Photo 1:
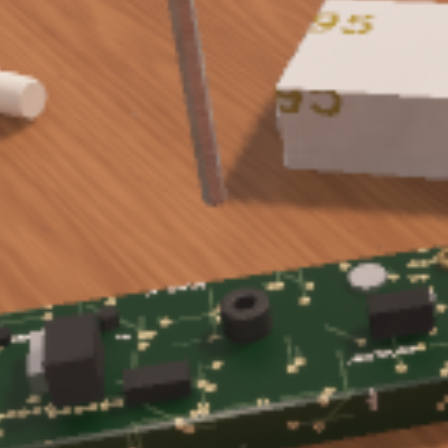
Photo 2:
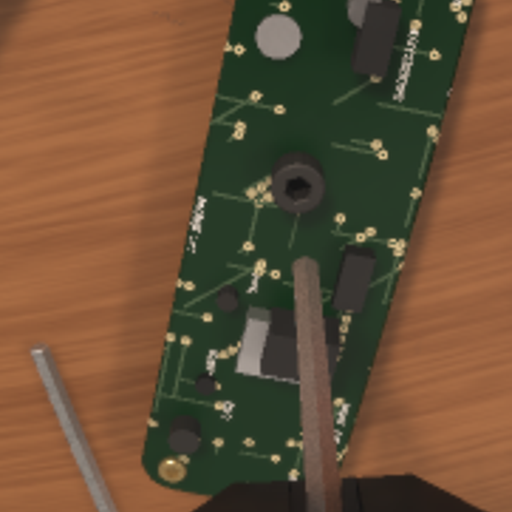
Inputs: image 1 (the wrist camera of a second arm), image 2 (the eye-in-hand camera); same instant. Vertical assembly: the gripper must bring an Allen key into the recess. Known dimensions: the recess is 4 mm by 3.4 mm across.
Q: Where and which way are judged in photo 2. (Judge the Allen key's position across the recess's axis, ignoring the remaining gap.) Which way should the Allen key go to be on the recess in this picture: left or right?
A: left
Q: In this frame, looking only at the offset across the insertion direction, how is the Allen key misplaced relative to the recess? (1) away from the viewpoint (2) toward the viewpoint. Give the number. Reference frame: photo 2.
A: 1
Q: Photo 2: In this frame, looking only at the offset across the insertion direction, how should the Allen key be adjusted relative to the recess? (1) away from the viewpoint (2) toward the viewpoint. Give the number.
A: 2
